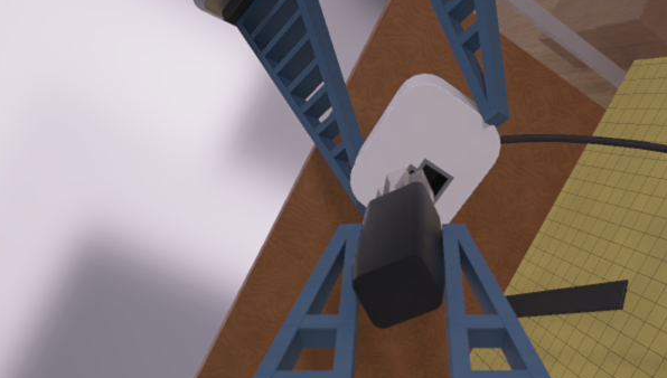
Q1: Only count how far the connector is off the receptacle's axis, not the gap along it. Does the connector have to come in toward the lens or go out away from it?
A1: out
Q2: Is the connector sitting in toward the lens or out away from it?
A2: in
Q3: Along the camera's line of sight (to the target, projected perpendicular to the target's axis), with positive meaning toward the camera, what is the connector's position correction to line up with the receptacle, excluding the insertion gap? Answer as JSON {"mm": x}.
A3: {"mm": -3.2}
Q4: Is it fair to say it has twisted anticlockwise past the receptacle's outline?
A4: No
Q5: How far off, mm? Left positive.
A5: 4.6 mm
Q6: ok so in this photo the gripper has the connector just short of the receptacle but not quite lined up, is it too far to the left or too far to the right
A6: too far to the left
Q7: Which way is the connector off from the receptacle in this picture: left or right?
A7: left
